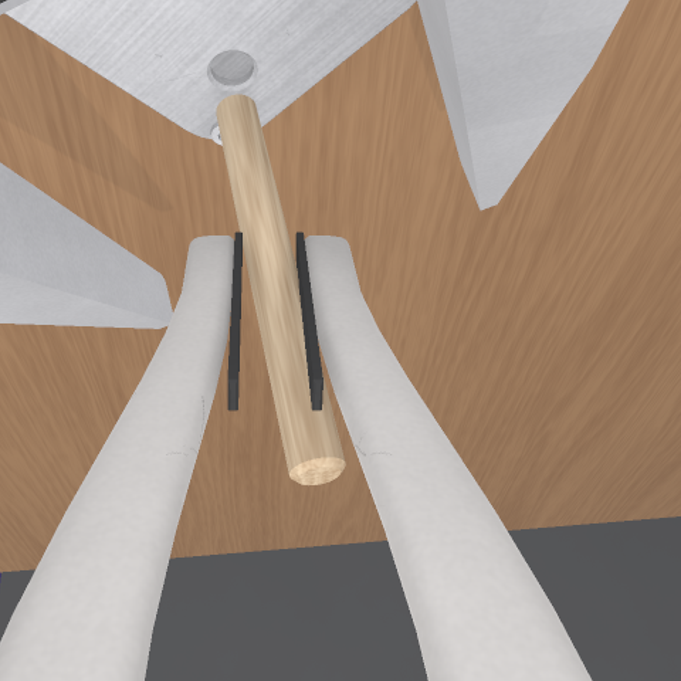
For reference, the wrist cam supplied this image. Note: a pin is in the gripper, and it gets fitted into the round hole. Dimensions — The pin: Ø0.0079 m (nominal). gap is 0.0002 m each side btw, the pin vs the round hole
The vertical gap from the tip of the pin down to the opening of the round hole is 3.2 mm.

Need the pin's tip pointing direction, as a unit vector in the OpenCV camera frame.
[-0.16, -0.78, 0.61]
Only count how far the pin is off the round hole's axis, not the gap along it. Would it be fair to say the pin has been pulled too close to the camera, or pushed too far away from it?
pushed
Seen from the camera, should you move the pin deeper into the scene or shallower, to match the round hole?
Shallower
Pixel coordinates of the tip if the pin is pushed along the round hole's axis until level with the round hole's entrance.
(234, 96)
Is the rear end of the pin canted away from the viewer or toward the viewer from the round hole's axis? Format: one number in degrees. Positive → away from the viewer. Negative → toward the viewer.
0.9
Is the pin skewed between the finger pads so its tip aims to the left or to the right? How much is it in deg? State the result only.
9.4 degrees left
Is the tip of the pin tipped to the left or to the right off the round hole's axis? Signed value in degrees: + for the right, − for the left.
-5.3
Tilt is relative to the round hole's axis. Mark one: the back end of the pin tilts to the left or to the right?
right
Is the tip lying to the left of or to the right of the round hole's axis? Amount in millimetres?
0.0 mm
